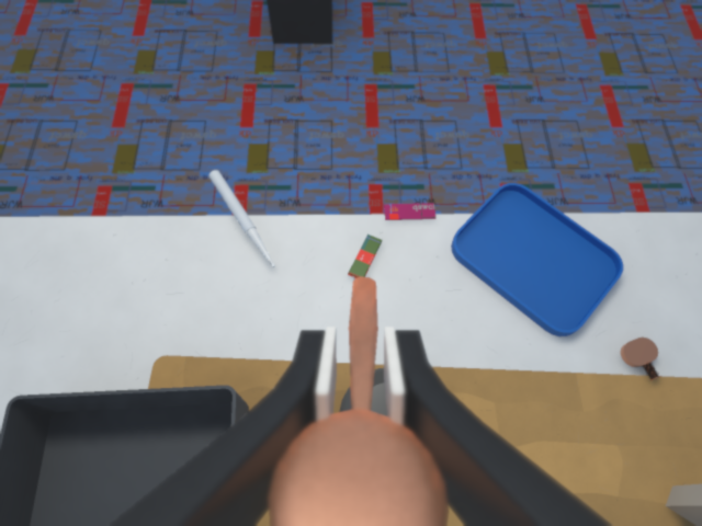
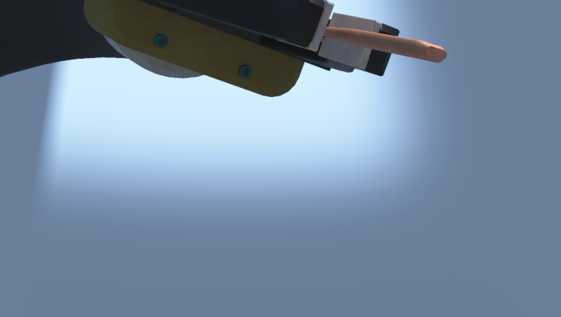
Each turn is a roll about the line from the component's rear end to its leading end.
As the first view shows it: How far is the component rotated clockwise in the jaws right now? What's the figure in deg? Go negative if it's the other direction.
4
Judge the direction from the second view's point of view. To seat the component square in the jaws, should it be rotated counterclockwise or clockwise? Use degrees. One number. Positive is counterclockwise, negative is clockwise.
-4
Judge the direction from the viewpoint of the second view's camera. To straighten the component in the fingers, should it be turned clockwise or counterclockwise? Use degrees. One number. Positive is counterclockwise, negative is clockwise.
-4
